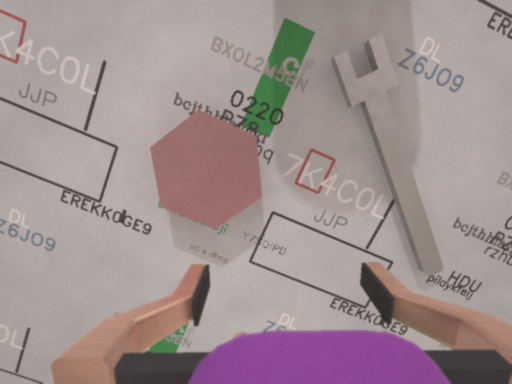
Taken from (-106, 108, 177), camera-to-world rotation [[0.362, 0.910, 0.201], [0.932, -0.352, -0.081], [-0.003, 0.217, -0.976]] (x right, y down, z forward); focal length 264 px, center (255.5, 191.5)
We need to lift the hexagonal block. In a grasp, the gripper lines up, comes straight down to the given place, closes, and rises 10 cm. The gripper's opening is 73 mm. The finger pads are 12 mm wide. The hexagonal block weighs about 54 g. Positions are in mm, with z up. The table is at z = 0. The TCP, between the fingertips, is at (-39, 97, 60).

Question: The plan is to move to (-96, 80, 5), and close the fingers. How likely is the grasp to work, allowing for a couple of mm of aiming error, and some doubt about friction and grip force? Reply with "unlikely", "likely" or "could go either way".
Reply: unlikely
